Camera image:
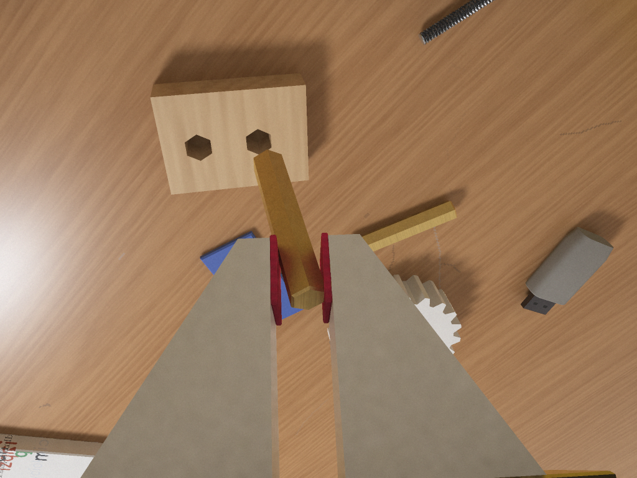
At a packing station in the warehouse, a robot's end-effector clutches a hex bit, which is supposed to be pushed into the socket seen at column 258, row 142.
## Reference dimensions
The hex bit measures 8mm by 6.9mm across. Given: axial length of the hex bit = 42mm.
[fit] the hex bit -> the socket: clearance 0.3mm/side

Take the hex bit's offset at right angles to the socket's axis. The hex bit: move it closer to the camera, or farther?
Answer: Farther

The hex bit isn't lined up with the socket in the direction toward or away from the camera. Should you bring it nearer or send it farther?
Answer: Farther

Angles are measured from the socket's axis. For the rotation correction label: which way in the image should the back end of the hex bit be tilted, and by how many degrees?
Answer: Left, 3°

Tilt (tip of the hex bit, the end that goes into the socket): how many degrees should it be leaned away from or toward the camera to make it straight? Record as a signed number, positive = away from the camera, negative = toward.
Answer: 13°
